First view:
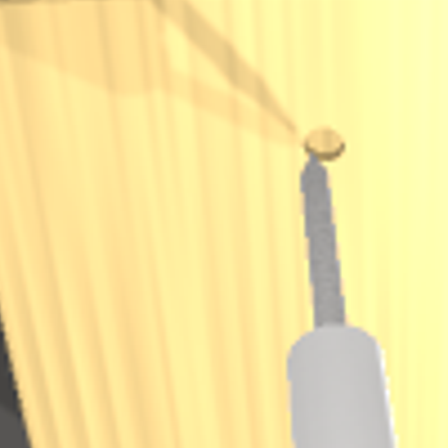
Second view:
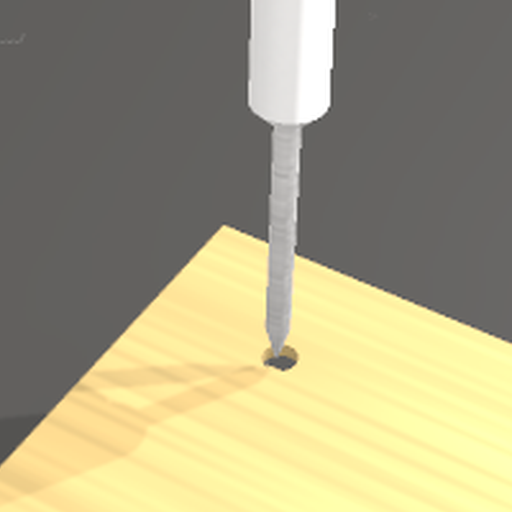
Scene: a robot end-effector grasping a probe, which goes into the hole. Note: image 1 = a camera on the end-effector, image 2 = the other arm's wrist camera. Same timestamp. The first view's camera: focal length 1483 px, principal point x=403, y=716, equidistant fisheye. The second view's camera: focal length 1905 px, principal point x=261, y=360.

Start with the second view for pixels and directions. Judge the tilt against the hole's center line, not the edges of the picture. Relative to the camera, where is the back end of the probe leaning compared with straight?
Away from the camera
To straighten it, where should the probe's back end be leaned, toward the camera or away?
It should be leaned toward the camera.
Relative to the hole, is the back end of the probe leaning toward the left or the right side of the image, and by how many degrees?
Toward the right side, 3 degrees
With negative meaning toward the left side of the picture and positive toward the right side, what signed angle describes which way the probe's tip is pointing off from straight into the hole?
-3°
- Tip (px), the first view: x=311, y=154
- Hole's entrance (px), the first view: x=323, y=145
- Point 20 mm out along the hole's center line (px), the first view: x=308, y=282
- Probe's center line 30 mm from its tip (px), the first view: x=336, y=375
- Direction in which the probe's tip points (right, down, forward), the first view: [-0.10, -0.79, 0.60]
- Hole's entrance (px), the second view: x=279, y=357
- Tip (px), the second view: x=276, y=356
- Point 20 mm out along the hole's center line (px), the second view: x=276, y=202
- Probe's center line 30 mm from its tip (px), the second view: x=289, y=87
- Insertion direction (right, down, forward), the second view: [0.02, 0.68, 0.73]
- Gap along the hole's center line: 1.2 mm
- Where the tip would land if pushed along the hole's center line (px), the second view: x=276, y=364
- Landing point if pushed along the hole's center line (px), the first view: x=312, y=147
